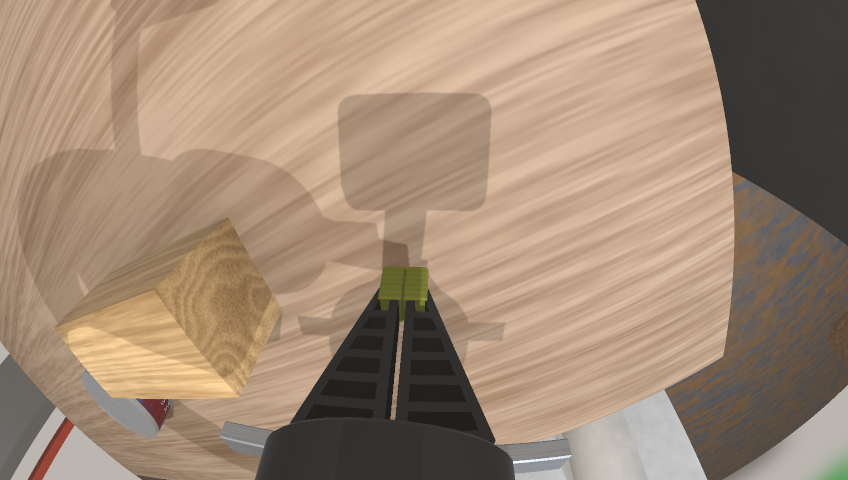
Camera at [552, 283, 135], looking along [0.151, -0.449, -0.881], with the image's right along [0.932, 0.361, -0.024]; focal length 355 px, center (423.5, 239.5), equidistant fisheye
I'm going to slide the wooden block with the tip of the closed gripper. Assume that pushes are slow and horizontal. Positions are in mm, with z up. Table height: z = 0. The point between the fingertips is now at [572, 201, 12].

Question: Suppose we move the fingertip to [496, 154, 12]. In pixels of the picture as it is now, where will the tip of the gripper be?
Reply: [231, 298]

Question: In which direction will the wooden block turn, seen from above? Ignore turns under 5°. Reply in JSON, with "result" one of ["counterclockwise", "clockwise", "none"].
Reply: {"result": "none"}

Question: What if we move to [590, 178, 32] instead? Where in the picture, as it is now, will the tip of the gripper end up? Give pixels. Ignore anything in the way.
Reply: [424, 358]

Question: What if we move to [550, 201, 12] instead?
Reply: [354, 261]

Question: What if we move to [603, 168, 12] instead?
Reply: [442, 349]
